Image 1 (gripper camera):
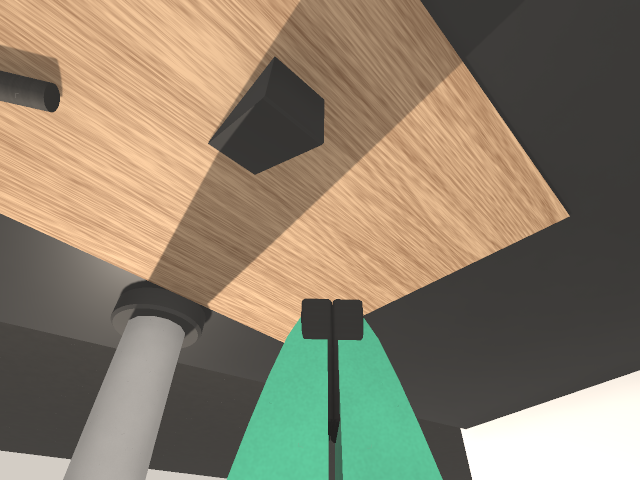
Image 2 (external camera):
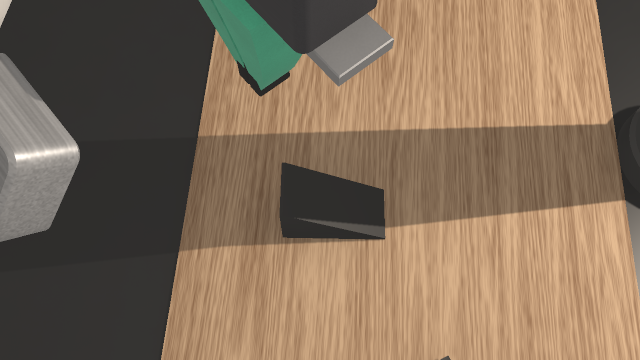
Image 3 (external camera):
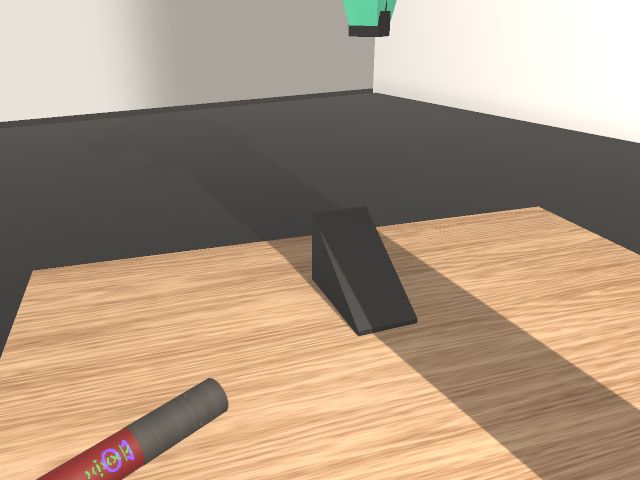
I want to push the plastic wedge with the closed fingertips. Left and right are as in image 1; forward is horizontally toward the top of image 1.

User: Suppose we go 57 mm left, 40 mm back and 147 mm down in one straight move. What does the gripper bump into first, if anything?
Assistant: The plastic wedge
